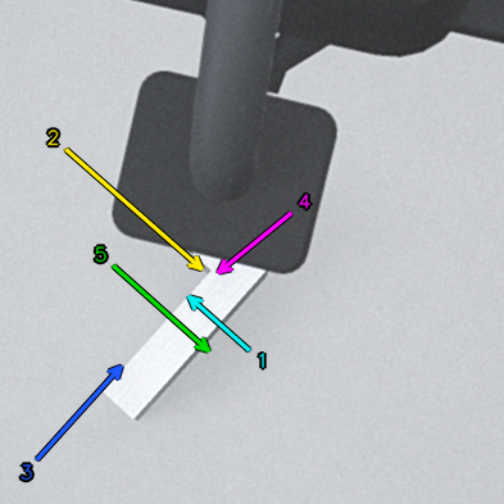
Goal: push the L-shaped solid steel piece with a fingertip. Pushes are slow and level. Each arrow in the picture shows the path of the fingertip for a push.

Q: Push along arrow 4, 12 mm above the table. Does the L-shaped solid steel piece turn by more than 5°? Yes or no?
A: No
